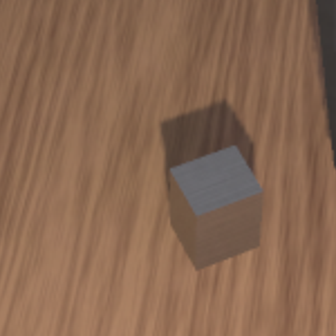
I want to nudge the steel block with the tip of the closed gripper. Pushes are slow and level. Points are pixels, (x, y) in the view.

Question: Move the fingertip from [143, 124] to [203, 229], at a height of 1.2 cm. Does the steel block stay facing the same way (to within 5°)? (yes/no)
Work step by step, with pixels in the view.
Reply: In the view, it goes mostly down.
The center of mass is at [215, 208]. Projected to the push's height, it's at [215, 217].
The push's line passes left of the center of mass.
Pushing down, left of the center of mass, turns it counterclockwise.
Answer: no
